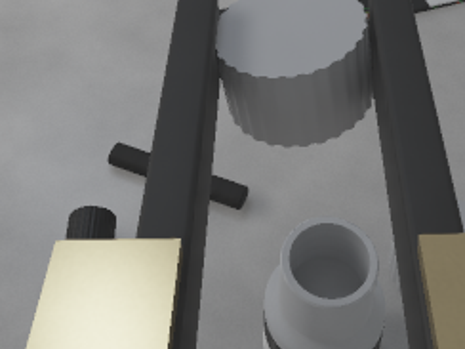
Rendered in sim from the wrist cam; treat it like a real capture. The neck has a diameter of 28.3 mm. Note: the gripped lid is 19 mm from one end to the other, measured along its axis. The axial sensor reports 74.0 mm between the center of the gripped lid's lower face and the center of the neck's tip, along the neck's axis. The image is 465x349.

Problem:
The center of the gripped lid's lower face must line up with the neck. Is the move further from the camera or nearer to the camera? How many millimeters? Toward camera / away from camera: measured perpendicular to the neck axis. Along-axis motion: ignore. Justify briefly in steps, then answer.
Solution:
Lower end at (301, 92), neck at (329, 259)
Gap along the axis ≈ 74.0 mm
Pushed straight on, it lands at (292, 264)
Its miss has a component of 8.4 px nearer to the camera
Scale that way ≈ 3.29 px/mm
Offset = 8.4 / 3.29 = 2.6 mm
Final answer: 2.6 mm further

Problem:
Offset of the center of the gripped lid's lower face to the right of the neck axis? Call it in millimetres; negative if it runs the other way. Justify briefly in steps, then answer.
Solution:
Lower end at (301, 92), neck at (329, 259)
Gap along the axis ≈ 74.0 mm
Pushed straight on, it lands at (292, 264)
Its miss has a component of 37.1 px to the left
Scale that way ≈ 3.53 px/mm
Offset = 37.1 / 3.53 = 10.5 mm
Final answer: -10.5

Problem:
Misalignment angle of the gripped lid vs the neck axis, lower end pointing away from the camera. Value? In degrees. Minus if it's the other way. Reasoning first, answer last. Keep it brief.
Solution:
Lower end at (301, 92)
10 mm back along its center line: (295, 58)
If it were straight, that would be at (303, 62)
The difference has a component of 3.9 px further from the camera
At about 3.38 px/mm, that's 3.9 / 3.38 = 1.2 mm
Its top leans asin(1.2 / 10) = 7° that way, so its lower end points nearer to the camera
Final answer: -7

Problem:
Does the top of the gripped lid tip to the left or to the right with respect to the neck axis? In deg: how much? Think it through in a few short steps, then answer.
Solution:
Lower end at (301, 92)
10 mm back along its center line: (295, 58)
If it were straight, that would be at (303, 62)
The difference has a component of 8.3 px to the left
At about 4.51 px/mm, that's 8.3 / 4.51 = 1.8 mm
Its top leans asin(1.8 / 10) = 10° that way, so its lower end points to the right
Final answer: 10° left
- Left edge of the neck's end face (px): (282, 254)
